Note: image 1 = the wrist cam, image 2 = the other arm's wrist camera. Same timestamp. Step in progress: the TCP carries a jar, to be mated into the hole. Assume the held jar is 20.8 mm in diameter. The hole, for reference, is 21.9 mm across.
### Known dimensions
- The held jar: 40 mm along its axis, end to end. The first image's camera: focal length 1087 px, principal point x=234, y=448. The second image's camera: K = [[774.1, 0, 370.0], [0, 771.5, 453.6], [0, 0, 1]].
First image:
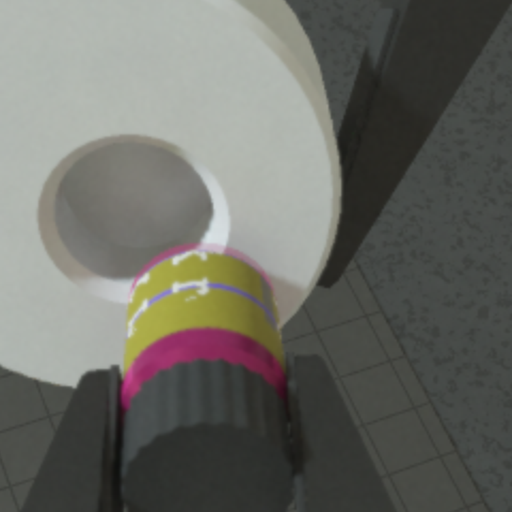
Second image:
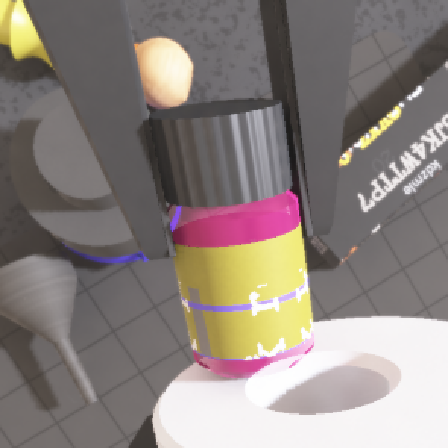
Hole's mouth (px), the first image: x=133, y=224
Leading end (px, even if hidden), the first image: x=201, y=300
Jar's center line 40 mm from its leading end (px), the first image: x=208, y=489
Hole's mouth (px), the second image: x=323, y=379
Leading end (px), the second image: x=256, y=357
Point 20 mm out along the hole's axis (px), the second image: x=310, y=259
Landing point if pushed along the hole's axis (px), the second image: x=257, y=364
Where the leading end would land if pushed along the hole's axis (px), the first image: x=201, y=295

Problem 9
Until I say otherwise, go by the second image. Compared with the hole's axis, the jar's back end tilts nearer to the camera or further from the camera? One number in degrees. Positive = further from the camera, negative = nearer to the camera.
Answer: -2

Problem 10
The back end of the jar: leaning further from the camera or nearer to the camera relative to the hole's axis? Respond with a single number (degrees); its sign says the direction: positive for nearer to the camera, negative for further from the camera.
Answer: 2

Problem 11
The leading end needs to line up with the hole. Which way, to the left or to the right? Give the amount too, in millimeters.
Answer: Right, 10.7 mm

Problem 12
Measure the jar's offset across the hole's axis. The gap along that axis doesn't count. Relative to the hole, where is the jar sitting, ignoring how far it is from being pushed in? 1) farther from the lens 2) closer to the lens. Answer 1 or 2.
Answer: 1

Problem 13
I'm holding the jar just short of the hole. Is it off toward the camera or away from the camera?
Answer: It's off away from the camera.
